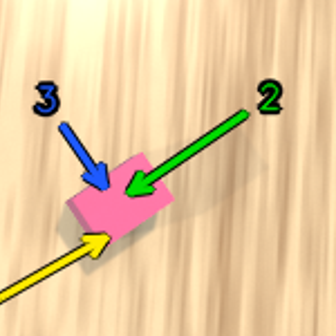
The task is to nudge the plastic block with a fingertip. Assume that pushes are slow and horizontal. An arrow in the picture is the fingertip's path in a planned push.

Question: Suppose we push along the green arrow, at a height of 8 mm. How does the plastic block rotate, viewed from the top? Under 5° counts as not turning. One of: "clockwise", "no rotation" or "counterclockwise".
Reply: no rotation
